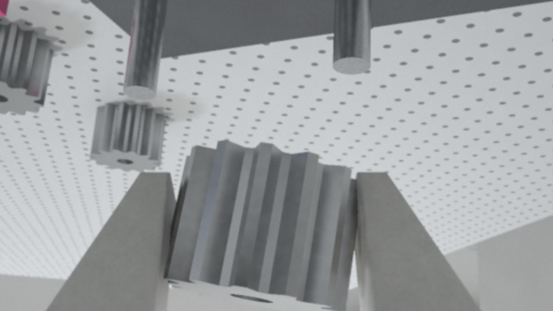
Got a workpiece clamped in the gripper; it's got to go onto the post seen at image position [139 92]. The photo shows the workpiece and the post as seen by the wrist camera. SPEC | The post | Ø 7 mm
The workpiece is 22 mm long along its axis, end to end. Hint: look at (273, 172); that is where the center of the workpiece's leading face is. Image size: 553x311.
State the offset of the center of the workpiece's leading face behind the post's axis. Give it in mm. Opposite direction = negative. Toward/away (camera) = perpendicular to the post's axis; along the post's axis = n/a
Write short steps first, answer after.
Leading end at (273, 172), post at (139, 92)
Gap along the axis ≈ 21.3 mm
Pushed straight on, it lands at (280, 63)
Its miss has a component of 43.8 px toward the viewer
Scale that way ≈ 2.15 px/mm
Offset = 43.8 / 2.15 = 20.4 mm
Final answer: -20.4
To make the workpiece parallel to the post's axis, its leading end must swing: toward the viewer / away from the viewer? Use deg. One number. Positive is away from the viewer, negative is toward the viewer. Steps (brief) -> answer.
Leading end at (273, 172)
20 mm back along its center line: (253, 286)
If it were straight, that would be at (267, 287)
The difference has a component of 0.7 px away from the viewer
At about 1.04 px/mm, that's 0.7 / 1.04 = 0.7 mm
Its back end leans asin(0.7 / 20) = 2° that way, so its leading end points toward the viewer
Final answer: +2
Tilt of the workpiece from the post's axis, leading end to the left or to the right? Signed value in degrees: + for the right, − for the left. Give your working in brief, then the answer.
Leading end at (273, 172)
20 mm back along its center line: (253, 286)
If it were straight, that would be at (267, 287)
The difference has a component of 13.4 px to the left
At about 5.97 px/mm, that's 13.4 / 5.97 = 2.2 mm
Its back end leans asin(2.2 / 20) = 6° that way, so its leading end points to the right
Final answer: +6
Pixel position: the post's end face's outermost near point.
(138, 86)
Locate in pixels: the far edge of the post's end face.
(140, 99)
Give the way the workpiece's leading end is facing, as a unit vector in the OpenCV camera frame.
[0.17, -0.94, 0.29]
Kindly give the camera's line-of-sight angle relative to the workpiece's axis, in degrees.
74
